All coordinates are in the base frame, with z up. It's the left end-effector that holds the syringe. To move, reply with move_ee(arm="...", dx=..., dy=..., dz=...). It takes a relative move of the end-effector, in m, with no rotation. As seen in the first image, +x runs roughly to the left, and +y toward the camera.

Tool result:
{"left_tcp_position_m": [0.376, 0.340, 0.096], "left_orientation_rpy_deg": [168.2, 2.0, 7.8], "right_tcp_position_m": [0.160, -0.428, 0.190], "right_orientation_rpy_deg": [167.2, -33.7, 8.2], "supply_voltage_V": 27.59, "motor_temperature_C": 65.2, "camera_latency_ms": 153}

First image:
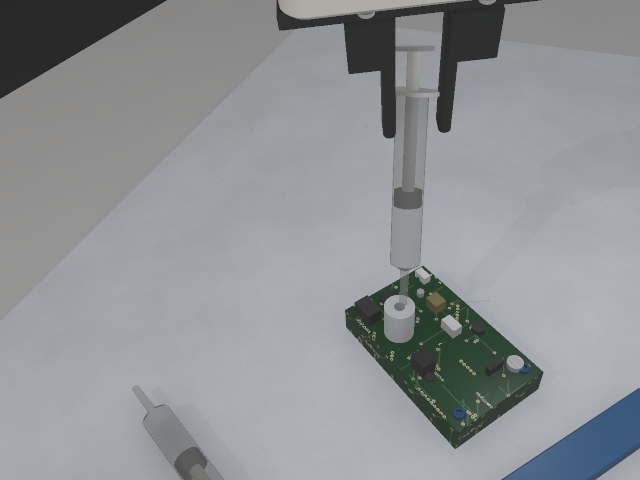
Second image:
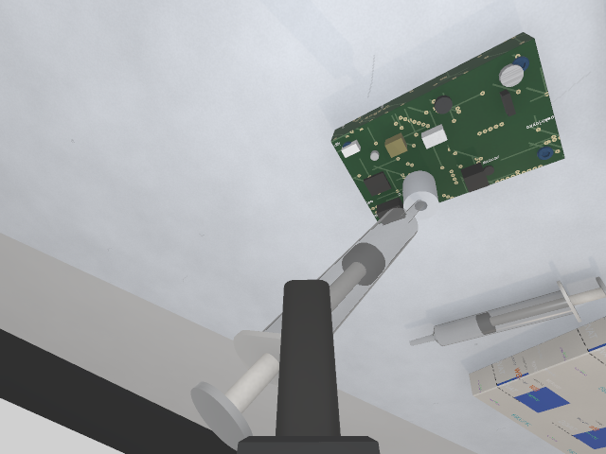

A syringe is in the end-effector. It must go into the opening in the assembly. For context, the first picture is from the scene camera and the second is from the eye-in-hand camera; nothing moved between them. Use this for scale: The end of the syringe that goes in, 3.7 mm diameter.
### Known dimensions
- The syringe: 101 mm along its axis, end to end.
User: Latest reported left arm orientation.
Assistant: [168.2, 2.0, 7.8]

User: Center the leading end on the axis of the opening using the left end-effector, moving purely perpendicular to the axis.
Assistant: move_ee(arm="left", dx=0.001, dy=0.001, dz=0.000)

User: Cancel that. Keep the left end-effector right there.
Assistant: move_ee(arm="left", dx=0.000, dy=0.000, dz=0.000)
